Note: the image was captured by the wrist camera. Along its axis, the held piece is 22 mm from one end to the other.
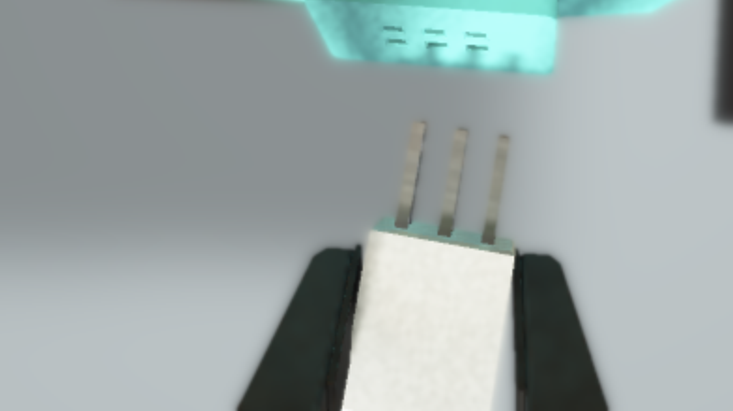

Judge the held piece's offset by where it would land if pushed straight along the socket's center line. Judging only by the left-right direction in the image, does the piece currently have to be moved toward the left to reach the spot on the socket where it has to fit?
Yes
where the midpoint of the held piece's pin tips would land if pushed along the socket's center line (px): (470,44)
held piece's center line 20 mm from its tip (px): (421,380)
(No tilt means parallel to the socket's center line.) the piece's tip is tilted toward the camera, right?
yes
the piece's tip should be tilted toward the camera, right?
no
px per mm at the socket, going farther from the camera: 3.5
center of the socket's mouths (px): (435,39)
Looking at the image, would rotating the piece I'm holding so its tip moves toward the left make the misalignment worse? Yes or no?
No
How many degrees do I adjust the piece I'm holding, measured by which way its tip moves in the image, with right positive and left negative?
-4°
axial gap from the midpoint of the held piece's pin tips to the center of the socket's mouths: 7.2 mm
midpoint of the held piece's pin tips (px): (462,128)
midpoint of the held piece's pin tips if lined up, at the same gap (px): (426,124)
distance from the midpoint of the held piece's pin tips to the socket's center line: 3.0 mm
